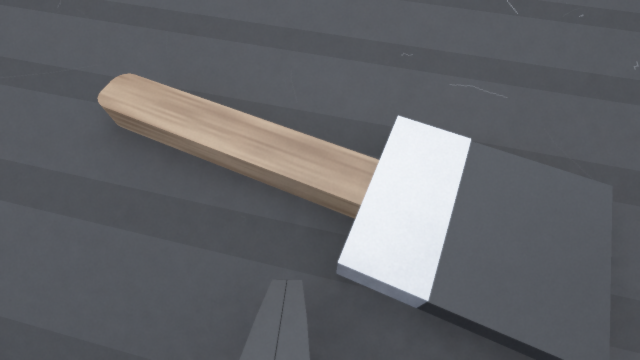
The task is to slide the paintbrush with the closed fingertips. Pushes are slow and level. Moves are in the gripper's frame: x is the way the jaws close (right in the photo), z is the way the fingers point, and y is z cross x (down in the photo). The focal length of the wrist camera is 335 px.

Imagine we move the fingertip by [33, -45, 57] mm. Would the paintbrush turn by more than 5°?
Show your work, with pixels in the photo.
The push goes from [288, 292] to [383, 97].
In the photo, it goes mostly up.
The center of mass is at [378, 193]. Projected to the push's height, it's at [379, 189].
The push's line passes left of the center of mass.
Pushing up, left of the center of mass, turns it clockwise.
Answer: Yes.
